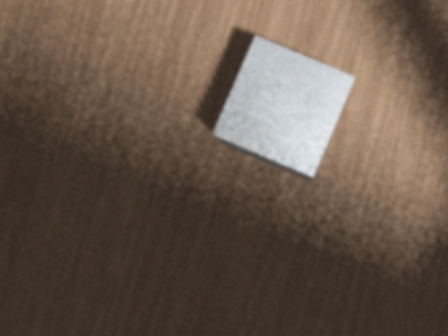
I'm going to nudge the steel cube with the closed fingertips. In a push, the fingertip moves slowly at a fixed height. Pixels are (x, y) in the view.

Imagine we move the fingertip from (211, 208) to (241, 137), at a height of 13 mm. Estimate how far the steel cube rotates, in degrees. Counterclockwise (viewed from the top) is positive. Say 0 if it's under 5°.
-9

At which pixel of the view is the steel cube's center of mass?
(284, 113)

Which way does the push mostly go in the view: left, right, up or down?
up
